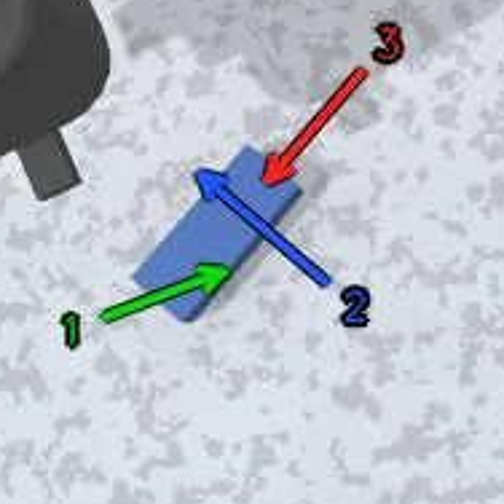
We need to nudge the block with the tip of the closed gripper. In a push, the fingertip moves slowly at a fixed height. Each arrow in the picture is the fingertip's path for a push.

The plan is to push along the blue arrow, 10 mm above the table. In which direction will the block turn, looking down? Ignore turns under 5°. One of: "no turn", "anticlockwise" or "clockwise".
anticlockwise
